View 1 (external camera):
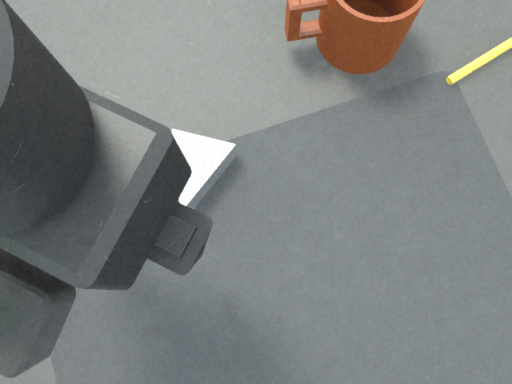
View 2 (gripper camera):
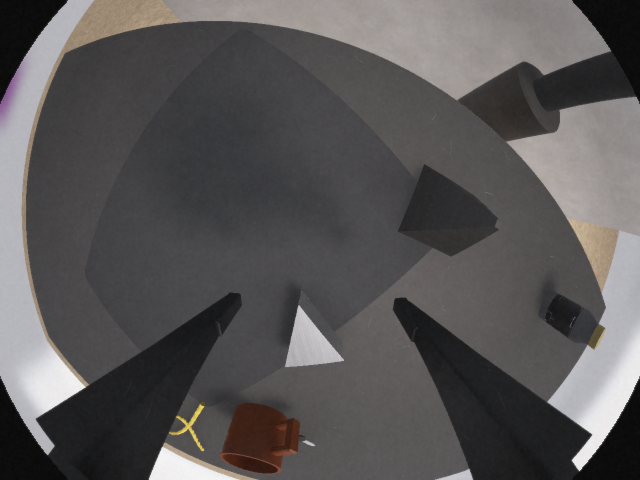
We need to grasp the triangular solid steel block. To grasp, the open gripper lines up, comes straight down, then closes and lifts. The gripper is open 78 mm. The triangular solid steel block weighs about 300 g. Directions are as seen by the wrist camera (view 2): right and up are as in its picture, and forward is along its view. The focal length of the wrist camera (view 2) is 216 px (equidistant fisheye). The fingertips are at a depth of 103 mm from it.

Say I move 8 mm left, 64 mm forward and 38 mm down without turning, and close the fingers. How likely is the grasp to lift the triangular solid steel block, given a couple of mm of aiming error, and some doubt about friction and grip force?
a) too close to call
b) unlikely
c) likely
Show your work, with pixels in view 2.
Open fingertips: [262, 322] and [355, 326]
Their height above the table: 10 mm
Way in: clear.
The fingers overlap it by 16 mm from their tips.
Width at the pads: 27 mm
Once gripped, the pads press on it about 25° from head-on.
Weight: about 300 g
Center of mass: [310, 337], 10 mm horizontally from the middle of where it's gripped
The pads can hold that.
Answer: c
